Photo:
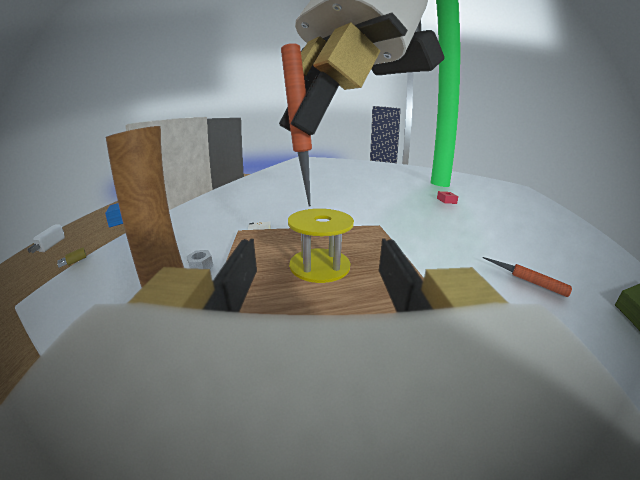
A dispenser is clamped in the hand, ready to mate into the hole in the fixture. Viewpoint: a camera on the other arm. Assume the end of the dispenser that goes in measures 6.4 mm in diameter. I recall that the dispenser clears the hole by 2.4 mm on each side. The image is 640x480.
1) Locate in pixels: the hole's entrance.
(322, 218)
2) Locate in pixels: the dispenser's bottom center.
(309, 206)
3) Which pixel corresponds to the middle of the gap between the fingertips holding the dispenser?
(295, 129)
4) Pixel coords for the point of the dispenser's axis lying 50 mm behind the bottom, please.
(299, 121)
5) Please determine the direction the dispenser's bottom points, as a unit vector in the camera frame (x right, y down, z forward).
[0.11, 0.91, 0.41]
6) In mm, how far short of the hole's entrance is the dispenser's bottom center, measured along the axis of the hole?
12 mm
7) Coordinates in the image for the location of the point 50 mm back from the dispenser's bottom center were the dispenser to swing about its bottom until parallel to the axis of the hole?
(310, 120)
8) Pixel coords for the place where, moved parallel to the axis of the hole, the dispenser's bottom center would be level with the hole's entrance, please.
(309, 225)
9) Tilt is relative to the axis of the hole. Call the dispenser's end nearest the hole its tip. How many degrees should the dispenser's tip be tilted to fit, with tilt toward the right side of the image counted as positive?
-7°
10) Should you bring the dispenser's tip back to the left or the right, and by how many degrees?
The left, 7°
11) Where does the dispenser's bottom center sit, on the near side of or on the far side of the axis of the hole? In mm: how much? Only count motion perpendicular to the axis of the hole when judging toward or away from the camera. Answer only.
near side, 12 mm
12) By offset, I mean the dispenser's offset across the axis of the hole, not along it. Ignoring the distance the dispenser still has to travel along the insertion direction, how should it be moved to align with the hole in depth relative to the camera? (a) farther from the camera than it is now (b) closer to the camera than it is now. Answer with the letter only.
a
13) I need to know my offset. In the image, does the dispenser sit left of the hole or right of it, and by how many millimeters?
Left of it, 8 mm
